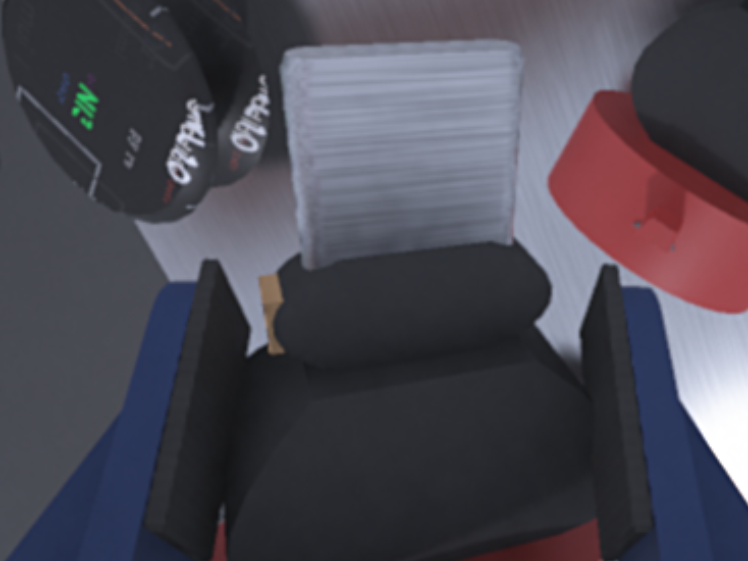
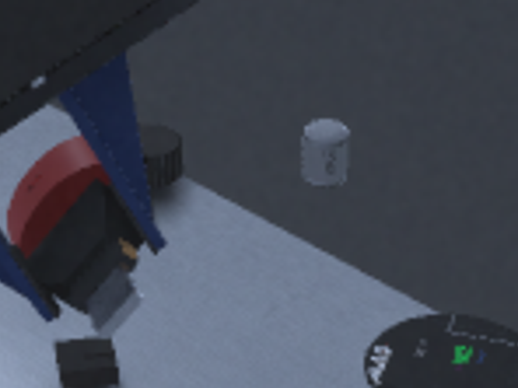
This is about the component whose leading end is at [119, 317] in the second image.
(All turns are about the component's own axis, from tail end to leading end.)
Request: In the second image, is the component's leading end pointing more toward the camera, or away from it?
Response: toward
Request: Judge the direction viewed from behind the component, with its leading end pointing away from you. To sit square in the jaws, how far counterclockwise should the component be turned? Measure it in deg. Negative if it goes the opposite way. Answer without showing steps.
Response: 17
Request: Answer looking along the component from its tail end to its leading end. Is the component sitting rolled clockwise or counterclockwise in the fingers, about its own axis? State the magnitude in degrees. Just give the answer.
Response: 17 degrees clockwise
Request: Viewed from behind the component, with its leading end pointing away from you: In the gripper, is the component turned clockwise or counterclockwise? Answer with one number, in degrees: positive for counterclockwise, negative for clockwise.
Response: -17
